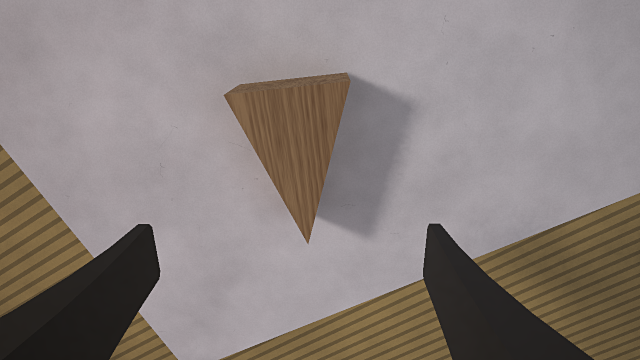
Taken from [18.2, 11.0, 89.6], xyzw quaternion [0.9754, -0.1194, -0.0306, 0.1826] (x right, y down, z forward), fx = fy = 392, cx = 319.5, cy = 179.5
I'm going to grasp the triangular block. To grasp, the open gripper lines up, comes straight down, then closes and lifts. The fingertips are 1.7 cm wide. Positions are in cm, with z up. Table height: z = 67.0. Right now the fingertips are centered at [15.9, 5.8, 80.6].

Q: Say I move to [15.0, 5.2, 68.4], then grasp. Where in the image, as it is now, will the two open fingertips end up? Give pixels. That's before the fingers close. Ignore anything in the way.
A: [233, 147] and [360, 147]

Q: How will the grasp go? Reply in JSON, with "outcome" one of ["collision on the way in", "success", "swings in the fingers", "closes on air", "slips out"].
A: {"outcome": "success"}
